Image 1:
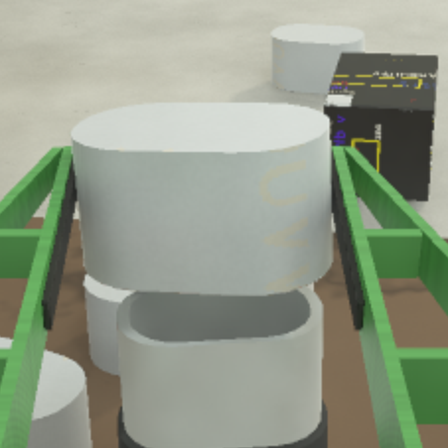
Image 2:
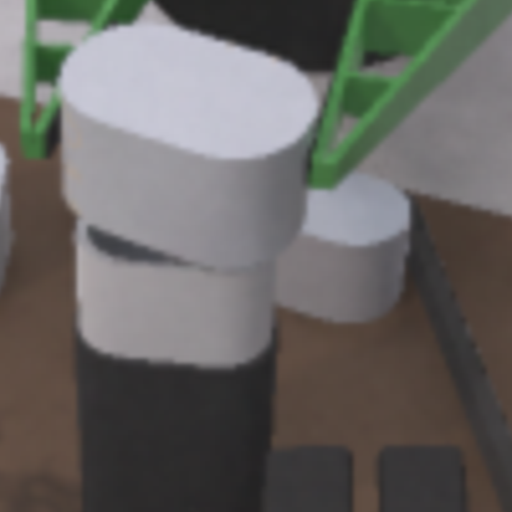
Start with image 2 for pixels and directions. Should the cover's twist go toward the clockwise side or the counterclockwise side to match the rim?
counterclockwise

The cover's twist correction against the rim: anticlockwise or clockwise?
The twist correction is anticlockwise.

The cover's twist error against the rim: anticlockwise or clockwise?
The twist error is clockwise.

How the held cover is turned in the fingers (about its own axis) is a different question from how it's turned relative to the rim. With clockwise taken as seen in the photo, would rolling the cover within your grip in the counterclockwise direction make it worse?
No

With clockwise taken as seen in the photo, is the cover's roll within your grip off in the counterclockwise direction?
No

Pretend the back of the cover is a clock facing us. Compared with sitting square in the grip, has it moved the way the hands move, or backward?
It has moved the way the hands move, 14°.

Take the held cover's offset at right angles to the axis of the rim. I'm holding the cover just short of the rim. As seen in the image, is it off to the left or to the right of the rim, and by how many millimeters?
To the right, 1 mm

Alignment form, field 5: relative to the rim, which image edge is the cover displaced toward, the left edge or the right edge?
Right edge

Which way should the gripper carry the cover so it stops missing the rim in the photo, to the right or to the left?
It should carry it to the left.

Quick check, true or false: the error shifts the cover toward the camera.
True

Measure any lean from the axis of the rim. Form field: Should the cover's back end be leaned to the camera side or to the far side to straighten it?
The back end should be leaned 6° to the far side.

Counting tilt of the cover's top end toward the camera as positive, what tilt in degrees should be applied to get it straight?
-6°

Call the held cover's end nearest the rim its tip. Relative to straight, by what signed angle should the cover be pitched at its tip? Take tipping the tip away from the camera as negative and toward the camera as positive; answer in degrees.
+6°
